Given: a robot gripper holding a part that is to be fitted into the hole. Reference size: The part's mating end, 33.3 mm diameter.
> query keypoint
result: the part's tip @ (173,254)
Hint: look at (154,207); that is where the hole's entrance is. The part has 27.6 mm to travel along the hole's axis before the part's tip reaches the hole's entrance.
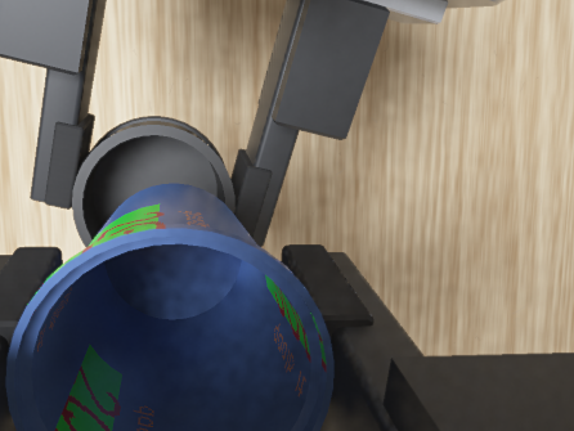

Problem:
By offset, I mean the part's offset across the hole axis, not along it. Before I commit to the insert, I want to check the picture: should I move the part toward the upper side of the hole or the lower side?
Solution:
Move it toward the upper side in the picture.

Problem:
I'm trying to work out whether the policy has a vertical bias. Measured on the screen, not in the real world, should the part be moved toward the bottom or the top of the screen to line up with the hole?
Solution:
Top

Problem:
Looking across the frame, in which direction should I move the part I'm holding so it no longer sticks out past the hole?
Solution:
To the left.

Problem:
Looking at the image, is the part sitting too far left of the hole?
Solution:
No

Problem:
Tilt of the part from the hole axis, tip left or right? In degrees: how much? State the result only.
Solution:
right, 1.4°

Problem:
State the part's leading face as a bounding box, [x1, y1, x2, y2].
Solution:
[100, 183, 244, 321]

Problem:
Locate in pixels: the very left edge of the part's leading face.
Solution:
(100,256)

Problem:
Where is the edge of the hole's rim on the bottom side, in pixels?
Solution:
(156,274)

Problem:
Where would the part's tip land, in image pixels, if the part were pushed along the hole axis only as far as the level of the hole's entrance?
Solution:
(171,225)

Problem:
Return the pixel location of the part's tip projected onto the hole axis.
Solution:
(153,232)
